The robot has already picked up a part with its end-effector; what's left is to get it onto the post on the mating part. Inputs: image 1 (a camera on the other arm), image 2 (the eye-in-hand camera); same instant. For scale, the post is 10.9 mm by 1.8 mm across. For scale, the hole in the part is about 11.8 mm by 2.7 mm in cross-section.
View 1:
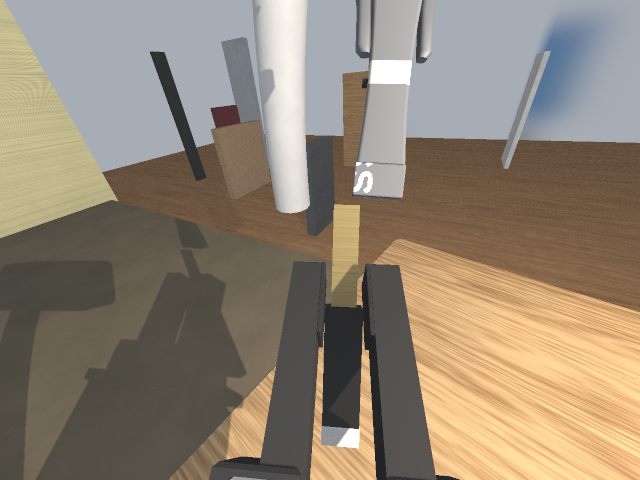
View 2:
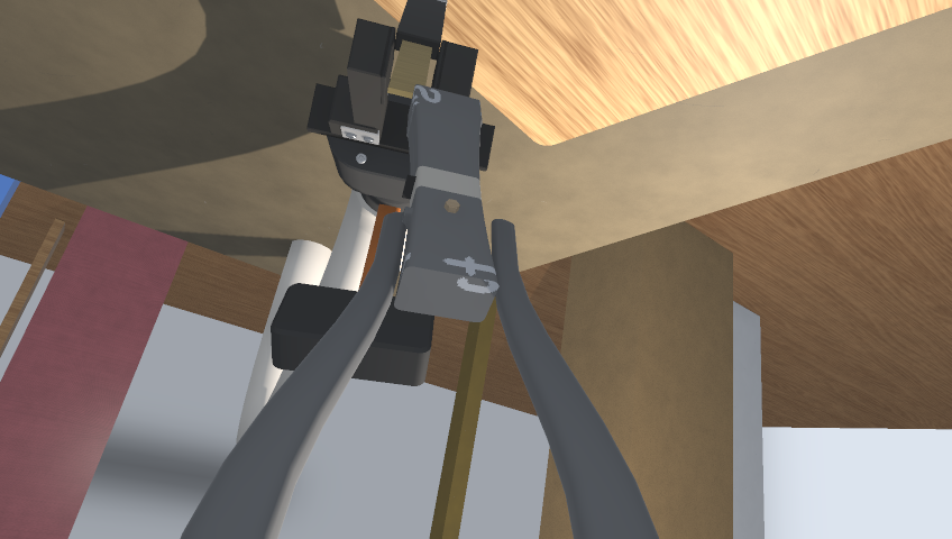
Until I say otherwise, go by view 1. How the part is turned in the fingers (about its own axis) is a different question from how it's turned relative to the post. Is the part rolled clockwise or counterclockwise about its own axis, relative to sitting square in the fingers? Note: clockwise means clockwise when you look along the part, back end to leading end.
clockwise
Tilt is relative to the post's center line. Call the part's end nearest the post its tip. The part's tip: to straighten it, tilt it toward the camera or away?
Toward, by 2°.
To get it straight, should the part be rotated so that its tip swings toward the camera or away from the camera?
Toward the camera
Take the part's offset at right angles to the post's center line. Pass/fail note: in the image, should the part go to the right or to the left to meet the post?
To the left
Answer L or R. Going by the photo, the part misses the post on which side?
R
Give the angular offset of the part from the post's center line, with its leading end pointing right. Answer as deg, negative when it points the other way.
-4
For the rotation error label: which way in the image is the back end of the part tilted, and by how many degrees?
Right, 4°
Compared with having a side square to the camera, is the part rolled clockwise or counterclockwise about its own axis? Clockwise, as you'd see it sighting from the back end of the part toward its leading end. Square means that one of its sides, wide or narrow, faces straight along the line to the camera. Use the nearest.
counterclockwise
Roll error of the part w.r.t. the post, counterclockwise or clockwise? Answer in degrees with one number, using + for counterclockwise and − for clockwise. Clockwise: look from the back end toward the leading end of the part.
-2
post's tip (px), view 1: [346, 205]
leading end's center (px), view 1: [375, 197]
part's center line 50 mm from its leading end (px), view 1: [388, 70]
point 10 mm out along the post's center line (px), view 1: [347, 181]
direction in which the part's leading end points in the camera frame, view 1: [-0.08, 0.99, 0.11]
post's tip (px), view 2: [405, 94]
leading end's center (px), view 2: [444, 107]
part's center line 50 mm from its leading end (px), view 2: [445, 207]
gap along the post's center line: 3.4 mm
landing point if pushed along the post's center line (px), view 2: [444, 103]
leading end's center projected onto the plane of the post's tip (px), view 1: [375, 205]
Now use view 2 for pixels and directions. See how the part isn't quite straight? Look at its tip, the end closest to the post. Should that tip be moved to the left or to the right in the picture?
Right
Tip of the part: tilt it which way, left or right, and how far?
3° to the right
